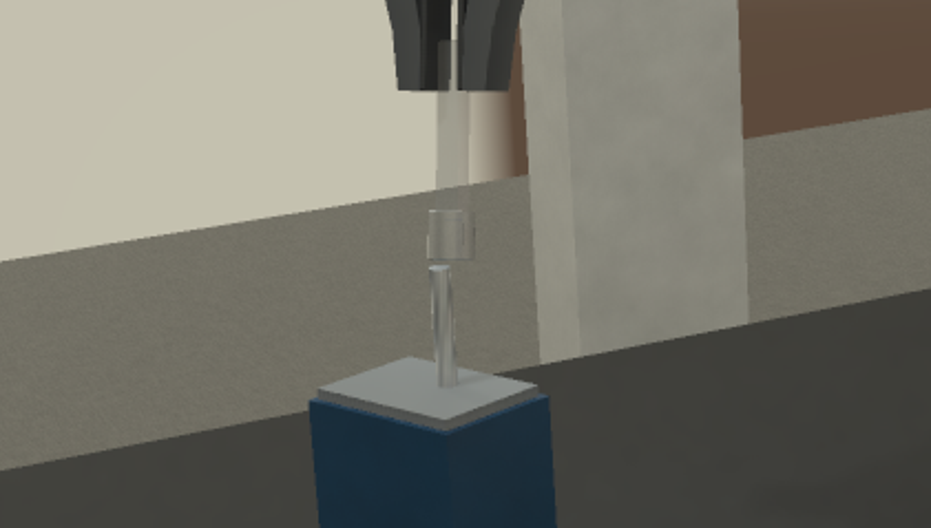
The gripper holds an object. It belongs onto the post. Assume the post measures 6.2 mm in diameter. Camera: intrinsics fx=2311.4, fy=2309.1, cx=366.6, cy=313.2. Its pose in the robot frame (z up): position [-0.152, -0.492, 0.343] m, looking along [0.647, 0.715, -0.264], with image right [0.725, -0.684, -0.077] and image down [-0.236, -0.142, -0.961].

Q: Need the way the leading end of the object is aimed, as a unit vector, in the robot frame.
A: [-0.20, -0.08, -0.98]
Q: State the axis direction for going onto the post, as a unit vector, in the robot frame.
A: [0.00, 0.00, -1.00]
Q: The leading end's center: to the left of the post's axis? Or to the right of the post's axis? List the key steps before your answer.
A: Leading end at (451, 259), post at (439, 267)
Gap along the axis ≈ 1.5 mm
Pushed straight on, it lands at (451, 264)
Its miss has a component of 12.3 px to the right
Scale that way ≈ 3.53 px/mm
Offset = 12.3 / 3.53 = 3.5 mm
Answer: Right
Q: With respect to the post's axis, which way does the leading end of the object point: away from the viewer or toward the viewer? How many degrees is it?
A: 11 deg toward
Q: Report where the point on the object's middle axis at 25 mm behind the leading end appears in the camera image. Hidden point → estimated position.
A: (452, 171)
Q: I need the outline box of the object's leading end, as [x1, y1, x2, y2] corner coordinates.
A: [428, 258, 473, 260]
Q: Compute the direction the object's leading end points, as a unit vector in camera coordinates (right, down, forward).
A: [-0.01, 1.00, 0.07]
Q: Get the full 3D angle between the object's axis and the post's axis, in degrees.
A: 12
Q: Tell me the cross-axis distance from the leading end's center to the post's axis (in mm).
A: 4.1
